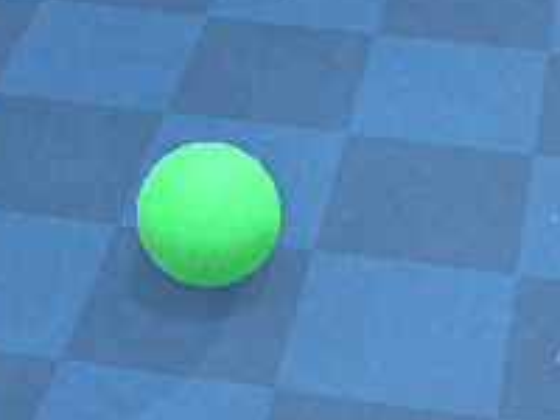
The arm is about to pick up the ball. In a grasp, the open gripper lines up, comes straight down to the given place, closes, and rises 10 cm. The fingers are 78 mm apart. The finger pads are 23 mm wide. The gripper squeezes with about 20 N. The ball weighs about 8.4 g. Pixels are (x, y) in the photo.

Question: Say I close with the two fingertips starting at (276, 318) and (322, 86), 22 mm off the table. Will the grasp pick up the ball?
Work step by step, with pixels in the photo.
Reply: Way in: clear.
The fingers overlap it by 6 mm from their tips.
They meet a corner or a slope.
That's too steep for friction to hold.
Answer: No
